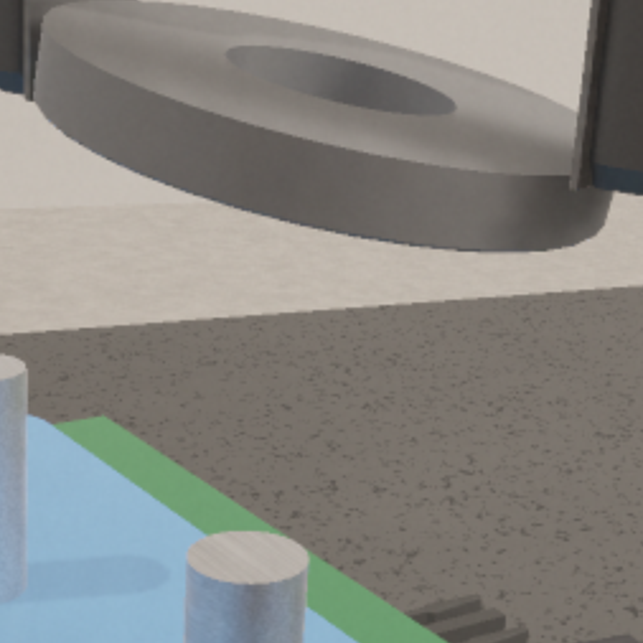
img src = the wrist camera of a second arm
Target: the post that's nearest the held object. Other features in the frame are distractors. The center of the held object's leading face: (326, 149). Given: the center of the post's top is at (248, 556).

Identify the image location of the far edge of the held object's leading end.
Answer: (328, 92)
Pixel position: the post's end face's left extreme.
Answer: (186, 553)
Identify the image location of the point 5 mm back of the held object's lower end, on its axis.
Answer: (340, 86)
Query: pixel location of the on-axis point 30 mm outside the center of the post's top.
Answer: (266, 192)
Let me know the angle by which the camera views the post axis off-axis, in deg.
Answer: 64
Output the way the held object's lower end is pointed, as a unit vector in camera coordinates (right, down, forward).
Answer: [-0.23, 0.90, 0.37]
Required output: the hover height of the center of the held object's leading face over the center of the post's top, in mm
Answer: 32.7
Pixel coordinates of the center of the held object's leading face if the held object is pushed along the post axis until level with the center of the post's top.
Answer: (303, 532)
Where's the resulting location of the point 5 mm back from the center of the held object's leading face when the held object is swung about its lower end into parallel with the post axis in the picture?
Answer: (331, 84)
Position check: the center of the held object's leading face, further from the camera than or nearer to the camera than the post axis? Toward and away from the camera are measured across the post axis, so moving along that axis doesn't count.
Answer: Further
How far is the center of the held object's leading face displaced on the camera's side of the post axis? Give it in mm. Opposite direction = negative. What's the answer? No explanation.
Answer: -5.1
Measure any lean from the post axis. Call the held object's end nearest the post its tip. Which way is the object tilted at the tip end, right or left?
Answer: Left
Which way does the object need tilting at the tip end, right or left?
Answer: Right
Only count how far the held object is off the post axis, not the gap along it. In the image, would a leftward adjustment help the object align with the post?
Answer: Yes
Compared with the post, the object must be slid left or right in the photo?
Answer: Left
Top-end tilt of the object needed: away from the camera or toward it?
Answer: The top end needs tilting 4° away from the camera.
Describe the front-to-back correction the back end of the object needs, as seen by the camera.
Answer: Leaning away from the camera
